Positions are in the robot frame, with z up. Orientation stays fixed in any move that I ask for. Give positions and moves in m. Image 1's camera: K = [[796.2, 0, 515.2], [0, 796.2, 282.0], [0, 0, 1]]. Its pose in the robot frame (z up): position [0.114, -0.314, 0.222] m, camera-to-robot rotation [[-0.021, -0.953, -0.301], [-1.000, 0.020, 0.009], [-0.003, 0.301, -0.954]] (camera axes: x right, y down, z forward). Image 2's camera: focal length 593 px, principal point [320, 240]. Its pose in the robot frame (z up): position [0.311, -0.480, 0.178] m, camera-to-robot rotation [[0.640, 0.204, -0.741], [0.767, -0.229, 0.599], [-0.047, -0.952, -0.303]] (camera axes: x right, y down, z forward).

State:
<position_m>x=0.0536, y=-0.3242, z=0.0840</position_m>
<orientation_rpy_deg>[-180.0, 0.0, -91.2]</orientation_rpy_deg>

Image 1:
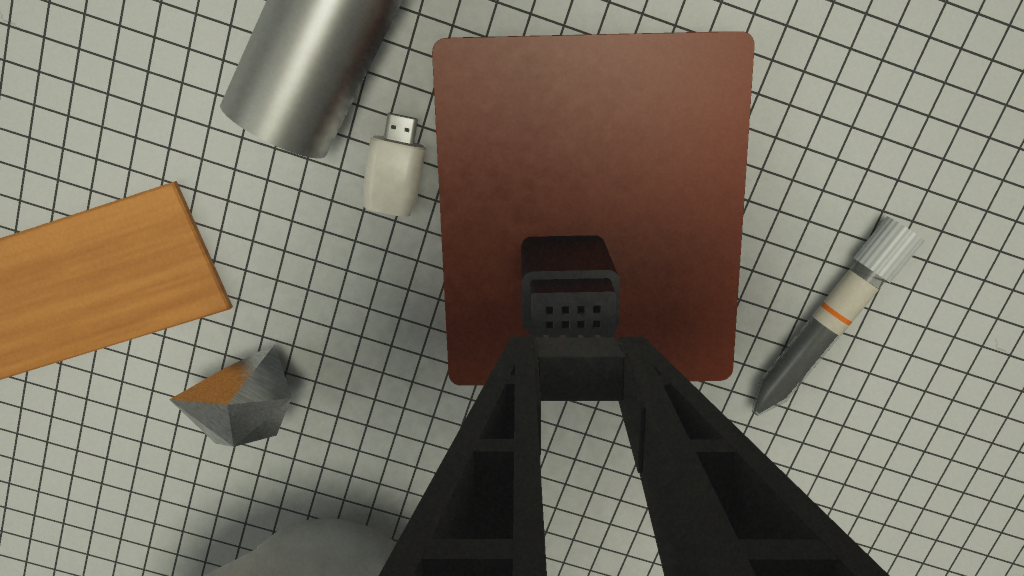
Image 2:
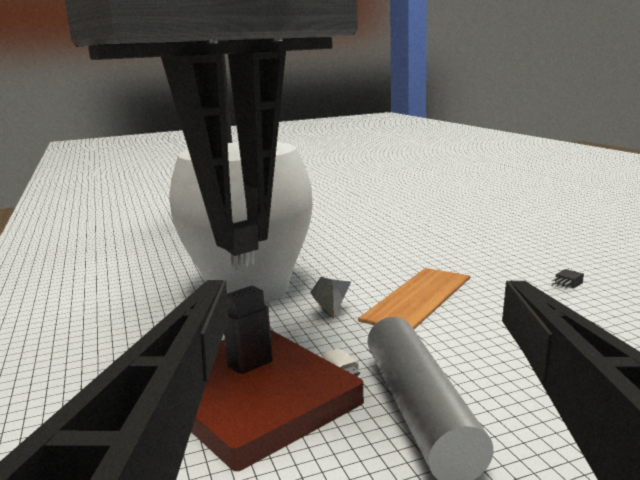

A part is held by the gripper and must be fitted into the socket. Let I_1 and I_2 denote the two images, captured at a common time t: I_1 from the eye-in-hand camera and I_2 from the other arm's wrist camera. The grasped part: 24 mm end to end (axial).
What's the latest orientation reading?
[-180.0, 0.0, -91.2]
